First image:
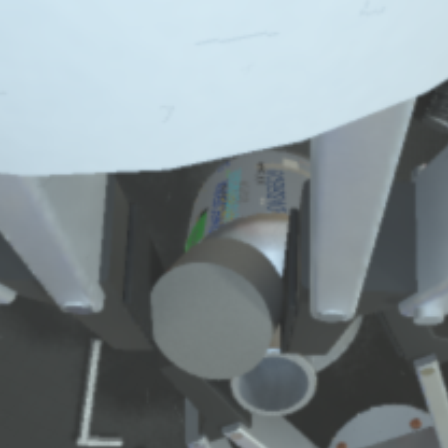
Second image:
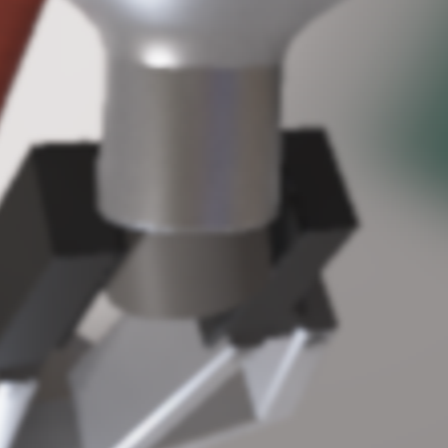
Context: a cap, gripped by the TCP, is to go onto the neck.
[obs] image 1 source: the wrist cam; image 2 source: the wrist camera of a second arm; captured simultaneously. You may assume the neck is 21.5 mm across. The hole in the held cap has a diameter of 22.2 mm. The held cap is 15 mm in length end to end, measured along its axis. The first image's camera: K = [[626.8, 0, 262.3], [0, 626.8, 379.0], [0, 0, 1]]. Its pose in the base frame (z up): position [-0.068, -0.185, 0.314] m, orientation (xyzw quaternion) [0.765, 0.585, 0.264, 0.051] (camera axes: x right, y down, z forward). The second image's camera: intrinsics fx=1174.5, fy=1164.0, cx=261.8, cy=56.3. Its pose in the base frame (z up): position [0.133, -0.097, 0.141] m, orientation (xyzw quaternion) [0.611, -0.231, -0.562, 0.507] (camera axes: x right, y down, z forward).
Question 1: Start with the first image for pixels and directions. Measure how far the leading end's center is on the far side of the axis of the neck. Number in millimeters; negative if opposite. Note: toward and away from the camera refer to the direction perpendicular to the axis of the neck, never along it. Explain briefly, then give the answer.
The first image: leading end at (228, 294), neck at (273, 384)
The second image: leading end at (176, 187), neck at (187, 211)
Let g be the gap along the axis, d the offset away from the first image's camera, and s the offset to the right in the first image
s ≈ -10.7 mm
In the first image it looks -19.8 mm out along the axis: 0.63 g + 0.77 d + 0.04 s = -19.8
In the second image it looks -3.4 mm out along the axis: 0.97 g + 0.21 d + 0.09 s = -3.4
Solving: g = 3.6 mm, d = -28.1 mm
Answer: -28.1
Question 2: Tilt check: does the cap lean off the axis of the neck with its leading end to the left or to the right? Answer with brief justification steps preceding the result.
Leading end at (228, 294)
10 mm back along its center line: (215, 313)
If it were straight, that would be at (226, 319)
The difference has a component of 11.1 px to the left
At about 4.95 px/mm, that's 11.1 / 4.95 = 2.2 mm
Its back end leans asin(2.2 / 10) = 13° that way, so its leading end points to the right
Answer: Right
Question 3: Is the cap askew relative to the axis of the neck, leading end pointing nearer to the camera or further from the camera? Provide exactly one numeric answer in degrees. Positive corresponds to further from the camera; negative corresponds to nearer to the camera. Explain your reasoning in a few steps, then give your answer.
Leading end at (228, 294)
10 mm back along its center line: (215, 313)
If it were straight, that would be at (226, 319)
The difference has a component of 5.0 px nearer to the camera
At about 4.16 px/mm, that's 5.0 / 4.16 = 1.2 mm
Its back end leans asin(1.2 / 10) = 7° that way, so its leading end points further from the camera
Answer: 7
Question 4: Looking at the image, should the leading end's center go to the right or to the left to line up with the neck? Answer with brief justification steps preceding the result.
Leading end at (228, 294), neck at (273, 384)
Gap along the axis ≈ 3.6 mm
Pushed straight on, it lands at (228, 285)
Its miss has a component of 45.7 px to the left
Scale that way ≈ 4.28 px/mm
Offset = 45.7 / 4.28 = 10.7 mm
Answer: Right
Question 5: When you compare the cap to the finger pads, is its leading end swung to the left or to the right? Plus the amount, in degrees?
12° right
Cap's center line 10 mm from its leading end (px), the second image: (184, 248)
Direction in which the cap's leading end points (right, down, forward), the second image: [-0.10, -0.95, -0.30]
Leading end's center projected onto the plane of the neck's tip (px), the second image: (177, 163)
